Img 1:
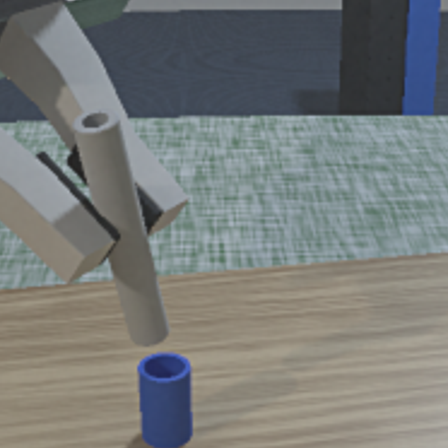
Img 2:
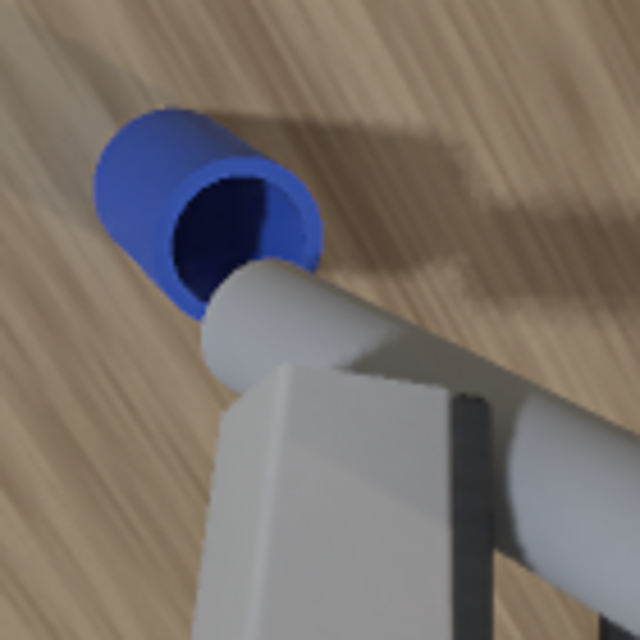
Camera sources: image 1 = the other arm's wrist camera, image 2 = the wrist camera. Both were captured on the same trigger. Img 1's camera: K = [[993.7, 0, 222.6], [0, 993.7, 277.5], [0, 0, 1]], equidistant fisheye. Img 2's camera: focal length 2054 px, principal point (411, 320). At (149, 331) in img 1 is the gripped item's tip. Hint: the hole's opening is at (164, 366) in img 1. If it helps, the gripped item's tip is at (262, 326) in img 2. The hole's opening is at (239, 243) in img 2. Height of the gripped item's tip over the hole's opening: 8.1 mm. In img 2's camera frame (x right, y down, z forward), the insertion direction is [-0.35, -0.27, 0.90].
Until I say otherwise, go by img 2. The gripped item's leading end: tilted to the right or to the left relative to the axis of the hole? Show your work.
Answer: Leading end at (262, 326)
30 mm back along its center line: (547, 482)
If it were straight, that would be at (424, 478)
The difference has a component of 132.0 px to the right
At about 17.32 px/mm, that's 132.0 / 17.32 = 7.6 mm
Its tail end leans asin(7.6 / 30) = 15° that way, so its leading end points to the left
So: Left
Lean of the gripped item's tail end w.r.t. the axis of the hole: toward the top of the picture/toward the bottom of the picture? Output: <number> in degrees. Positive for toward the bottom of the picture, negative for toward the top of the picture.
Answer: +3
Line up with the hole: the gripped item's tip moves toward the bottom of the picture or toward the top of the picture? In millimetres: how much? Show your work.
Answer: Leading end at (262, 326), hole at (239, 243)
Gap along the axis ≈ 8.1 mm
Pushed straight in, it lands at (228, 294)
Its miss has a component of 50.1 px toward the bottom of the picture
Scale that way ≈ 13.93 px/mm
Offset = 50.1 / 13.93 = 3.6 mm
So: Up, 3.6 mm
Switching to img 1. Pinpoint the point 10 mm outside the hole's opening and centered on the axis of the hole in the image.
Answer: (162, 329)
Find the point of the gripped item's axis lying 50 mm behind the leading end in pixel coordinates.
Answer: (102, 149)
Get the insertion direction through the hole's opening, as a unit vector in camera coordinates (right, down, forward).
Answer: [0.00, 0.88, 0.47]
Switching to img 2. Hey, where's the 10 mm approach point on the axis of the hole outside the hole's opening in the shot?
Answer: (281, 279)
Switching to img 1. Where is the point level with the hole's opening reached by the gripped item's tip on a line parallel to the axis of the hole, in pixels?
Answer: (151, 362)
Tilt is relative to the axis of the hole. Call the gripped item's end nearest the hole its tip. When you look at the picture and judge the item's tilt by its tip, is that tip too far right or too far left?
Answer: The tip is too far right.
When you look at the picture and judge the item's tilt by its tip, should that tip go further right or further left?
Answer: The tip should go further left.
